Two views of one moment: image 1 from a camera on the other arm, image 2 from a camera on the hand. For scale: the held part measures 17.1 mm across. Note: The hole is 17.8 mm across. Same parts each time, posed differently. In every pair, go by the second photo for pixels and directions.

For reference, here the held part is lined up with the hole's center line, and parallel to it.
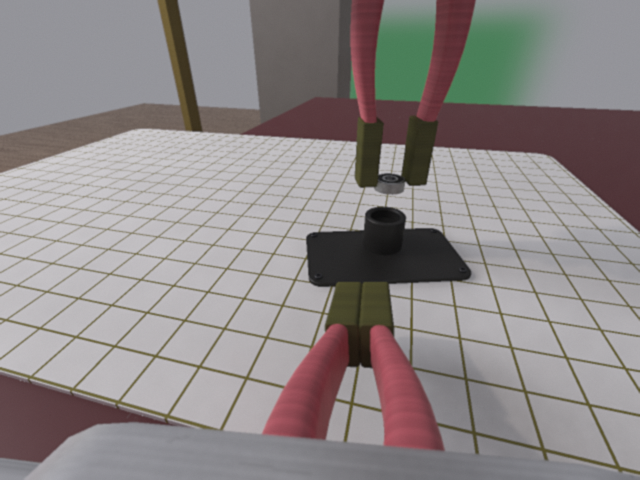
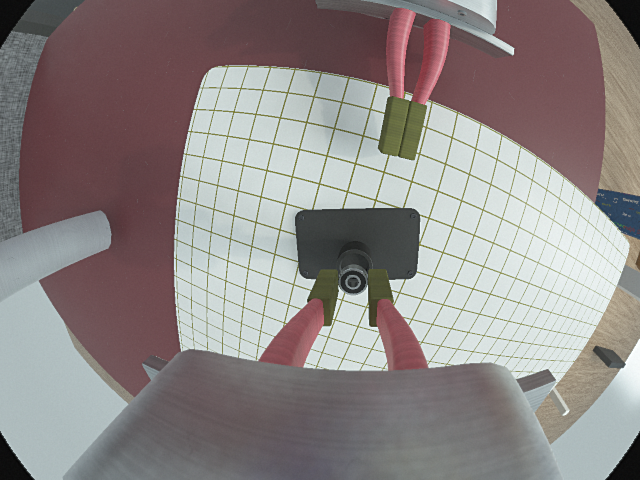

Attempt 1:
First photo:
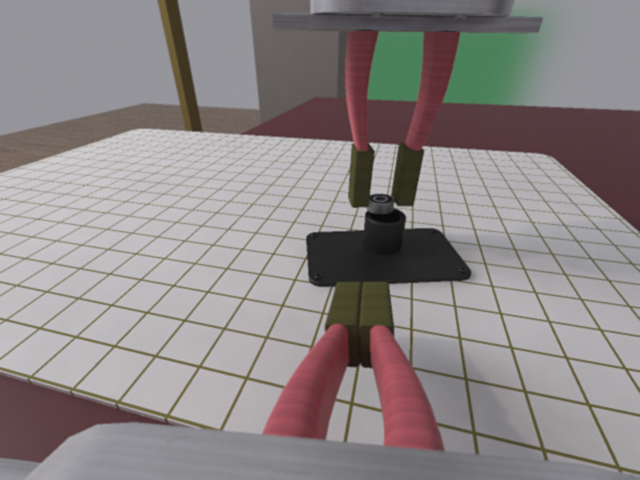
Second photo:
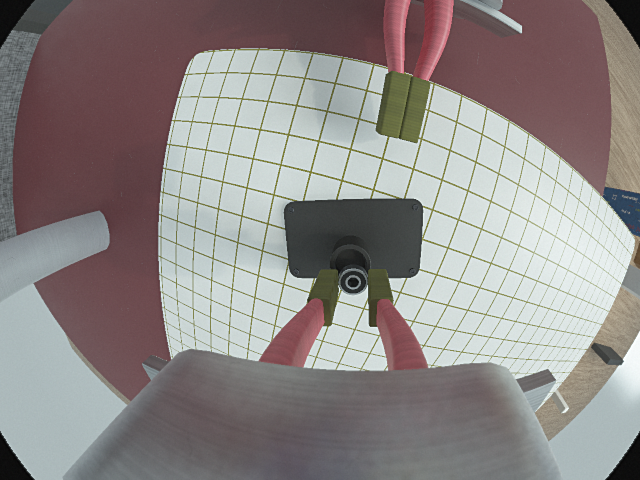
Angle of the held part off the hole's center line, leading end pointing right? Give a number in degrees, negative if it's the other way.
-2
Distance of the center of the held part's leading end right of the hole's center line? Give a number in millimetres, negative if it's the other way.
2.3
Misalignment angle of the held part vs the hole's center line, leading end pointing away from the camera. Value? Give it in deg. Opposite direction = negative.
-1
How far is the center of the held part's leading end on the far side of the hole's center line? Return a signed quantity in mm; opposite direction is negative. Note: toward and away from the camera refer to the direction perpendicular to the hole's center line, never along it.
7.7
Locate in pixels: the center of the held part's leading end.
[353, 277]
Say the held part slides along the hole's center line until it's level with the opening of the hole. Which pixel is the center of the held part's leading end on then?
[353, 277]
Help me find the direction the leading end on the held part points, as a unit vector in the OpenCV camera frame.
[0.13, -0.28, 0.95]
